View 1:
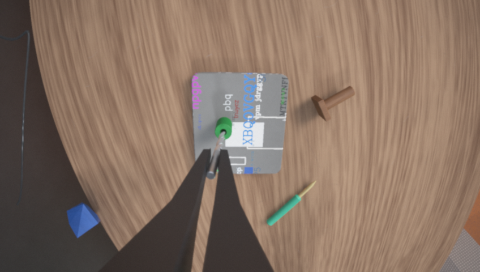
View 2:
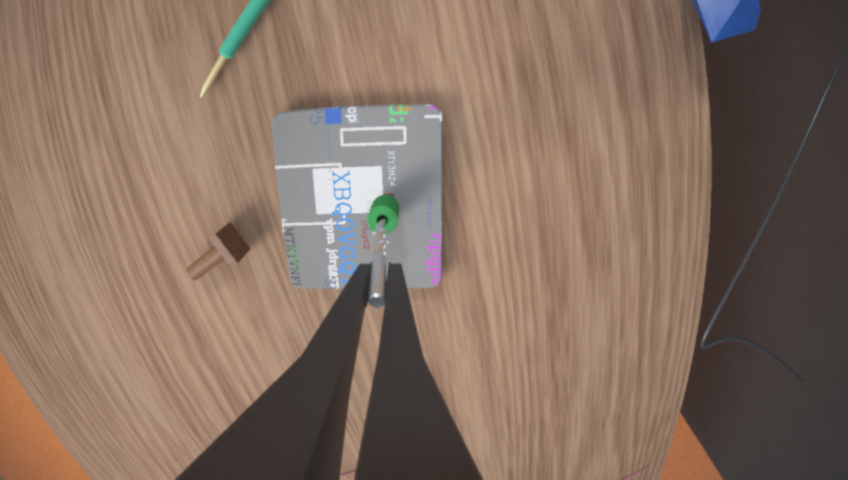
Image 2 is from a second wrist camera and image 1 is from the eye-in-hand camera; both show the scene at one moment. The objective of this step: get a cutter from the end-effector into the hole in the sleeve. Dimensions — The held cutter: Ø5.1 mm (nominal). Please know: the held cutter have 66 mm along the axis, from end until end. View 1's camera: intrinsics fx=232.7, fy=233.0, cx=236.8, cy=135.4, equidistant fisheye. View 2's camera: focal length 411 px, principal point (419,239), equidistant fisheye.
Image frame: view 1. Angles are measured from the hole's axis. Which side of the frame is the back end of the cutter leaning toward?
Left

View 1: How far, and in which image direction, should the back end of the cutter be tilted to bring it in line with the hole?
3° to the right
